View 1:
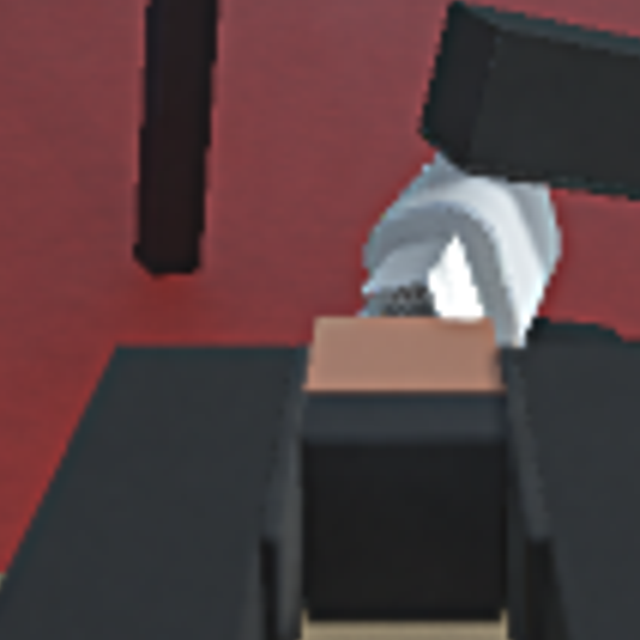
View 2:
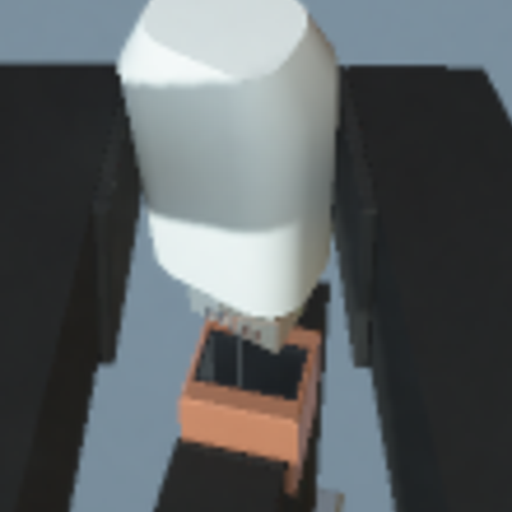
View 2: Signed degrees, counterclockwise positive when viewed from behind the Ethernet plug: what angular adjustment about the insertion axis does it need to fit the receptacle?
+17
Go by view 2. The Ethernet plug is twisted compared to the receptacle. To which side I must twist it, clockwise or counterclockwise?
Counterclockwise
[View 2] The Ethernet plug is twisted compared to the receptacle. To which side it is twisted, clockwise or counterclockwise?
Clockwise
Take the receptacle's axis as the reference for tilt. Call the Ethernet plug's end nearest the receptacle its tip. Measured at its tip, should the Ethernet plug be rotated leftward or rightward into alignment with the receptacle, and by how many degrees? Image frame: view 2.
Leftward, 2°
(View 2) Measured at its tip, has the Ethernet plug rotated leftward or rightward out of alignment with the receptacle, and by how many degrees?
Rightward, 2°
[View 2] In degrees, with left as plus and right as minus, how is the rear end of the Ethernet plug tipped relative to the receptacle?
+2°
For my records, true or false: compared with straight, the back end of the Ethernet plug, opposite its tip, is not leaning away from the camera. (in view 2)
True
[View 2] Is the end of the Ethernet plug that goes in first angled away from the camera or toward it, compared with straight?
away
